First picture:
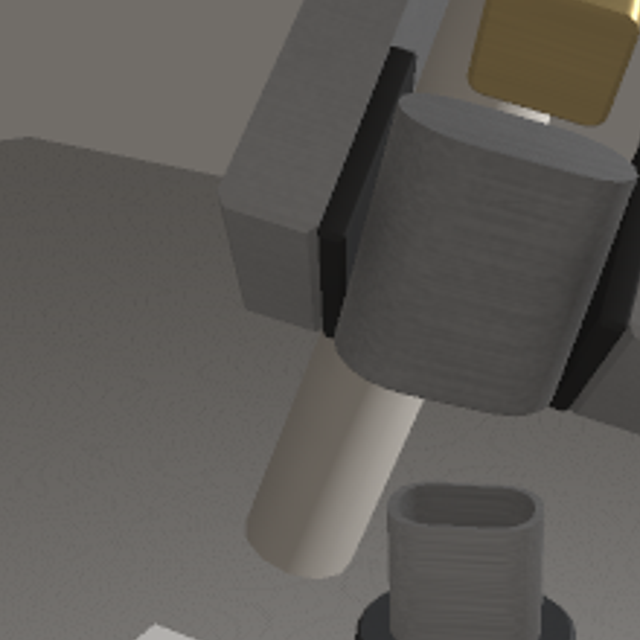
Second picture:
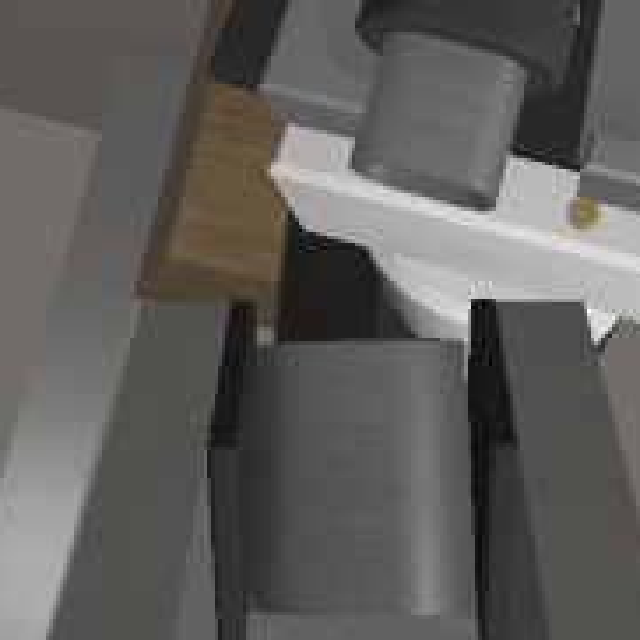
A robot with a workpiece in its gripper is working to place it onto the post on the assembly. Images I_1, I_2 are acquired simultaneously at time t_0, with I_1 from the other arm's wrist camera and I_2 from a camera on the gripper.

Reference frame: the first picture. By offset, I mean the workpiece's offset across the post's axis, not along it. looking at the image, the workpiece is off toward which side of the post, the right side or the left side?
the left side
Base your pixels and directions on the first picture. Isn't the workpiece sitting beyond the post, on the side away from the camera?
No
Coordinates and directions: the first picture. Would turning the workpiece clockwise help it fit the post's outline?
Yes.
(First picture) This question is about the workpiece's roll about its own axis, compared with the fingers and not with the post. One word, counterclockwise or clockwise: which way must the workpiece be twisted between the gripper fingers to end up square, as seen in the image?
clockwise
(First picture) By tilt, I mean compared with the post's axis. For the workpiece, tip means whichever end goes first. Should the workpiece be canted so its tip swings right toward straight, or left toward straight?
Right
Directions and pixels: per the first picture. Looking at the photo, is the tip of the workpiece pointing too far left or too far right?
It's pointing too far left.
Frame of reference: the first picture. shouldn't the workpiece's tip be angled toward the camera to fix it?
yes
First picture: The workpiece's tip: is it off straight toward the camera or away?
Away, by 6.1°.
